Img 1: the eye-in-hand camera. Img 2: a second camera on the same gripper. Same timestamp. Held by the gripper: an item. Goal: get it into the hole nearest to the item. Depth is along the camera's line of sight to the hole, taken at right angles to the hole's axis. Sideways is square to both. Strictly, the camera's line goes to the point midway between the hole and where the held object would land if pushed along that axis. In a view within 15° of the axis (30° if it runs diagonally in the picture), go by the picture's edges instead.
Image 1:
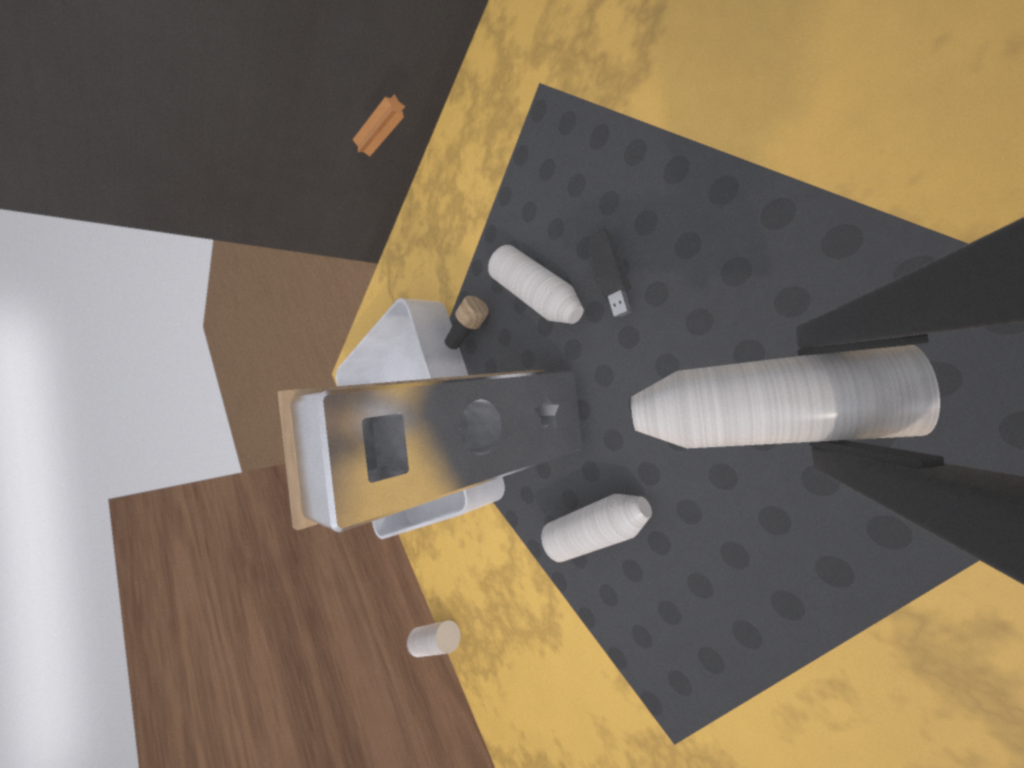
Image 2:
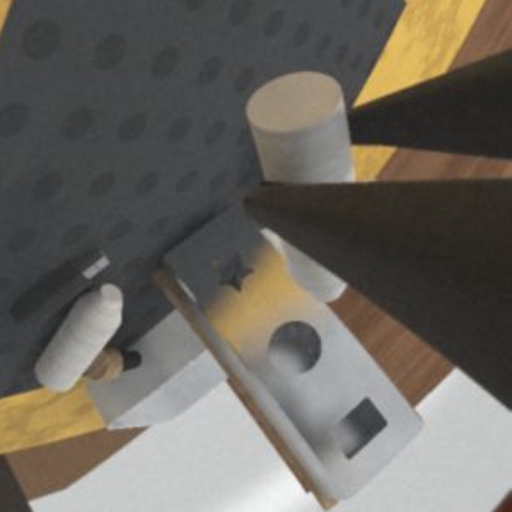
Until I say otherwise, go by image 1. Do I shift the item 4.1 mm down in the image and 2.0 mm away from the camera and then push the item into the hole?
No. Tilt the item's back end 4 degrees down in the image and 22 degrees towards the camera, pivoting on its tip. Then make that move, and slide it straight in.
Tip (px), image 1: x=634, y=413
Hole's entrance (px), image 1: x=481, y=427
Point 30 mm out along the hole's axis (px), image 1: x=530, y=426
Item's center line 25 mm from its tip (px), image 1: x=719, y=405
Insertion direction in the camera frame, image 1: [-0.71, 0.08, 0.70]
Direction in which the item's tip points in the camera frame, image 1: [-0.92, 0.12, 0.38]
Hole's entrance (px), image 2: x=295, y=347
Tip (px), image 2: x=326, y=287
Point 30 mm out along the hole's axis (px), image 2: x=307, y=325
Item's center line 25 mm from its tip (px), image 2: x=319, y=232
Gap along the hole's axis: 77.3 mm
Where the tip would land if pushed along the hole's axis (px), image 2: x=289, y=356
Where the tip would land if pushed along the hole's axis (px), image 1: x=478, y=418
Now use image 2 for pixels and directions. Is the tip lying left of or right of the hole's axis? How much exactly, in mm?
Left, 0.2 mm
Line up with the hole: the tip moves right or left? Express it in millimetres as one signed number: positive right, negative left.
0.2
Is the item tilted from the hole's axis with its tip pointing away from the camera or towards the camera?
Towards
